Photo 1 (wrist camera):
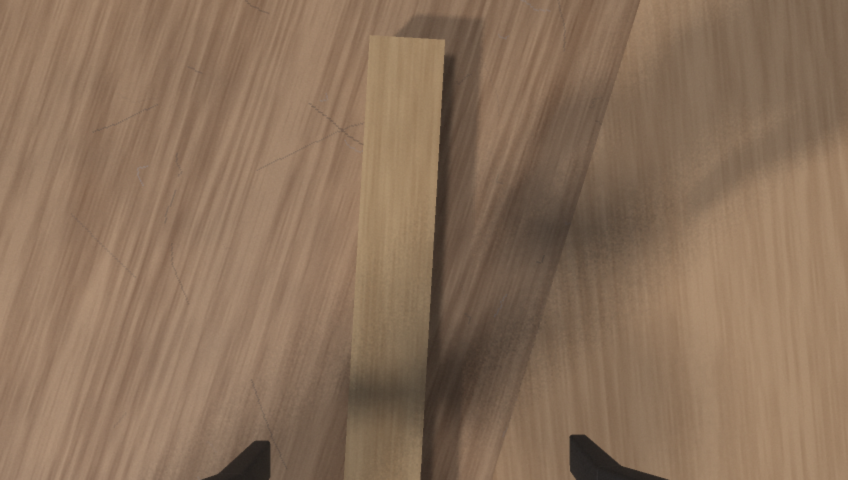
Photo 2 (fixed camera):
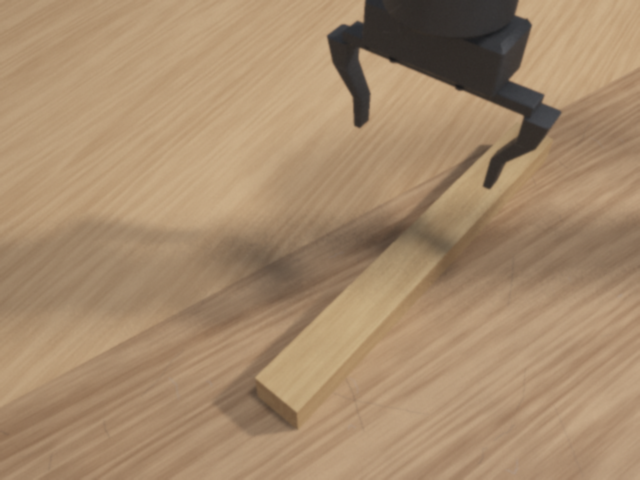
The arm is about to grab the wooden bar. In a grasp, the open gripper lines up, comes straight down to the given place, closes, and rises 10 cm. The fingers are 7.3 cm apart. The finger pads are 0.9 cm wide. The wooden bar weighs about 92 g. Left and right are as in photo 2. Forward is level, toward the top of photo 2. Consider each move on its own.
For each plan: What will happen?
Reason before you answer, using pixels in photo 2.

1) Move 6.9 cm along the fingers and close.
Open fingertips: (358, 210) and (461, 265)
Their height above the table: 1.6 cm
Way in: clear.
The fingers overlap it by 0.5 cm from their tips.
Width at the pads: 2.7 cm
Once gripped, the pads press on it head-on.
Weight: about 92 g
Center of mass: (425, 251), 0.1 cm horizontally from the middle of where it's gripped
The pads can hold that.
Answer: It's held firmly, and lifts cleanly.

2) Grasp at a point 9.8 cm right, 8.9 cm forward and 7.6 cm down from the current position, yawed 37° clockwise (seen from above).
Open fingertips: (510, 115) and (560, 183)
Their height above the table: 0.8 cm
Way in: clear.
The fingers overlap it by 1.2 cm from their tips.
They meet a corner or a slope.
That's too steep for friction to hold.
Answer: It slips out as the fingers close.

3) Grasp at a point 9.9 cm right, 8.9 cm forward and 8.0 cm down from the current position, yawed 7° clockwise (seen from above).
Open fingertips: (491, 128) and (581, 177)
Their height above the table: 0.5 cm
Way in: clear.
The fingers overlap it by 1.6 cm from their tips.
Width at the pads: 2.7 cm
Once gripped, the pads press on it head-on.
Weight: about 92 g
Center of mass: (425, 251), 13.0 cm horizontally from the middle of where it's gripped
The pads can hold that.
Answer: It's held firmly, and lifts cleanly.

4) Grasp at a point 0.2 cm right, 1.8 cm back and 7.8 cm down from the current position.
Open fingertips: (362, 241) and (467, 300)
Their height above the table: 0.7 cm
Way in: clear.
The fingers overlap it by 1.4 cm from their tips.
Width at the pads: 2.8 cm
Once gripped, the pads press on it head-on.
Weight: about 92 g
Center of mass: (425, 251), 1.4 cm horizontally from the middle of where it's gripped
The pads can hold that.
Answer: It's held firmly, and lifts cleanly.

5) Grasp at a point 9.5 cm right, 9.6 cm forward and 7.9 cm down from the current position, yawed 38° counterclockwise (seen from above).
Open fingertips: (476, 144) and (578, 143)
Their height above the table: 0.6 cm
Way in: clear.
The fingers overlap it by 1.4 cm from their tips.
They meet a corner or a slope.
That's too steep for friction to hold.
Answer: It slips out as the fingers close.

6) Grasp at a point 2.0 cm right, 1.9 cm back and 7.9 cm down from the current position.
Open fingertips: (391, 243) and (498, 302)
Their height above the table: 0.6 cm
Way in: clear.
The fingers overlap it by 1.5 cm from their tips.
Width at the pads: 2.8 cm
Once gripped, the pads press on it head-on.
Weight: about 92 g
Center of mass: (425, 251), 0.4 cm horizontally from the middle of where it's gripped
The pads can hold that.
Answer: It's held firmly, and lifts cleanly.
